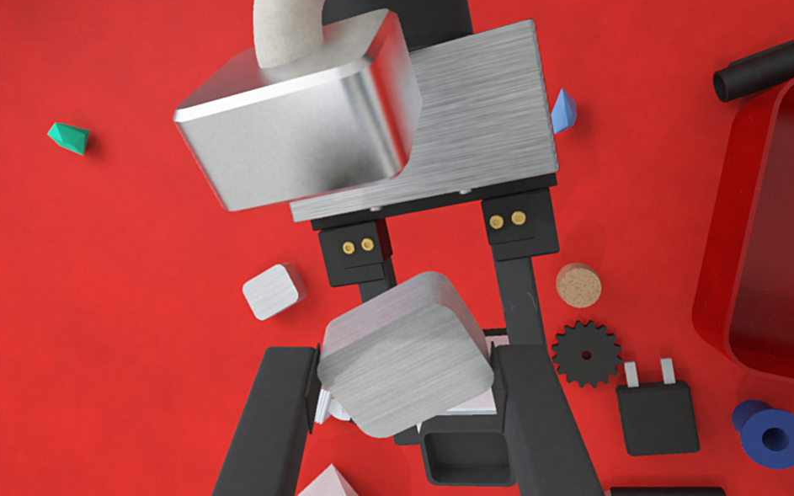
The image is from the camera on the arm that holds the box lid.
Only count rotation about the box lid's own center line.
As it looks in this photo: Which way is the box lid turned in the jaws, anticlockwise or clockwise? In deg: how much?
31° anticlockwise
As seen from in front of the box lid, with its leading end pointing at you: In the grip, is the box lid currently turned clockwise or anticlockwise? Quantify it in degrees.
31° clockwise
